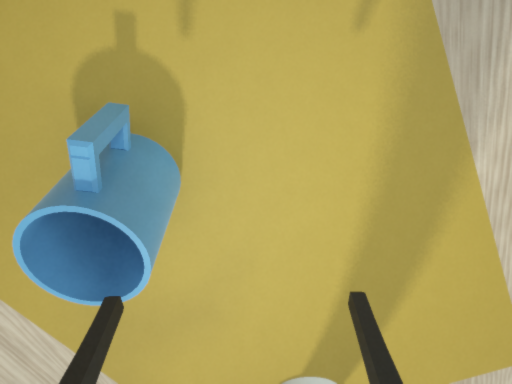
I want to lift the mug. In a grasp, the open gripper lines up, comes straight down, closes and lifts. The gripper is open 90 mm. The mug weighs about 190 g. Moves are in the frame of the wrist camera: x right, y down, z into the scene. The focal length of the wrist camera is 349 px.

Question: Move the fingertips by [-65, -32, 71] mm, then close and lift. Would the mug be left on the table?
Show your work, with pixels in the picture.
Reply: Open fingertips: [59, 211] and [209, 209]
Their height above the table: 54 mm
Way in: a finger hits the mug at [16, 246].
Answer: Yes
